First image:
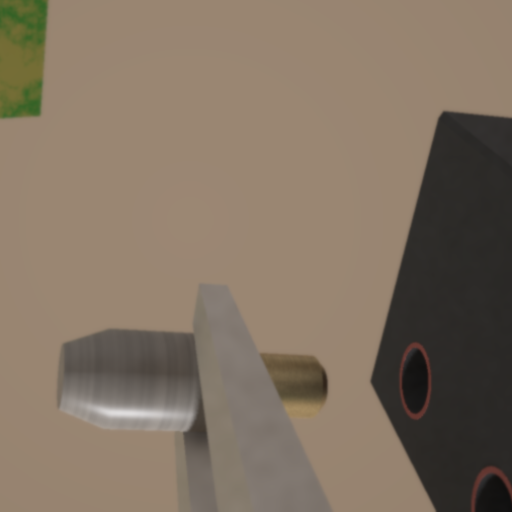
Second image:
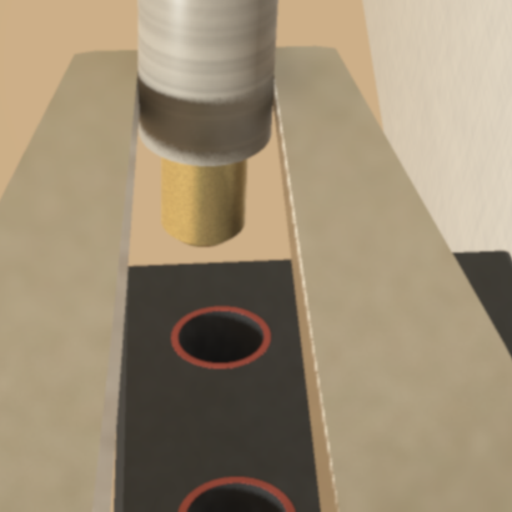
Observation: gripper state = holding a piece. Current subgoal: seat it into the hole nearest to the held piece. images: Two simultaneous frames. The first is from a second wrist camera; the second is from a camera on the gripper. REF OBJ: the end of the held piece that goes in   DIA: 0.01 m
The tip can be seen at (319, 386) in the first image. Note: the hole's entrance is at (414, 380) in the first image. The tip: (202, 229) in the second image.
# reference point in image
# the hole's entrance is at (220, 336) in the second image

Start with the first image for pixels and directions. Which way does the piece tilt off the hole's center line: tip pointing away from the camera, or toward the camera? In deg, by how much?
4 degrees away
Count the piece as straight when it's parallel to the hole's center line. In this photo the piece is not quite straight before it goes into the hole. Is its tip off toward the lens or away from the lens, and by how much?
Away from the lens, 4°
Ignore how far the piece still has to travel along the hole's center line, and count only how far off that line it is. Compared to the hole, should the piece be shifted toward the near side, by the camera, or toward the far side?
Toward the near side, 1 mm.
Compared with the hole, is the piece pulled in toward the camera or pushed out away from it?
Pushed out
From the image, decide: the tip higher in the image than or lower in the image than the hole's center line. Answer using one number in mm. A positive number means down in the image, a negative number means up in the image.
2
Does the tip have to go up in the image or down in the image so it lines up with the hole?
up
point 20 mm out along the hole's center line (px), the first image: (297, 374)
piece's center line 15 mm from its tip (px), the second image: (205, 122)
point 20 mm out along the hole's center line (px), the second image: (218, 198)
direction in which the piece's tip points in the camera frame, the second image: [-0.02, 0.88, 0.48]
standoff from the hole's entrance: 16 mm
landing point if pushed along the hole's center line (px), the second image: (205, 338)
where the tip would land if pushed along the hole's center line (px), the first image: (412, 391)
